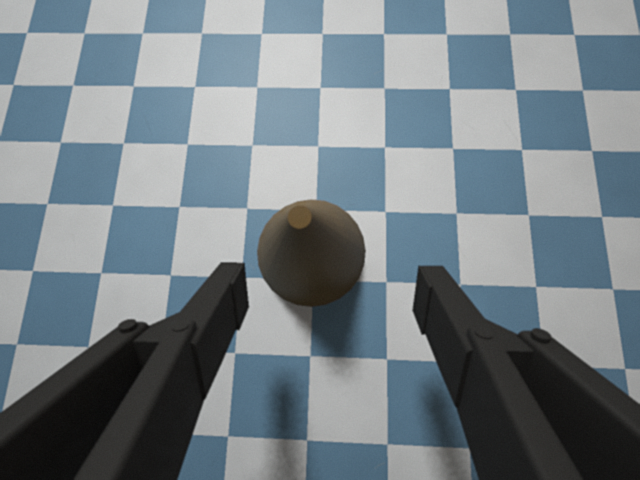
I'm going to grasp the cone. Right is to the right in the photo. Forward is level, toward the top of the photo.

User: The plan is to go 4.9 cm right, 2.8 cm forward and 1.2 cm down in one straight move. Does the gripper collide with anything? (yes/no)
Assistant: yes
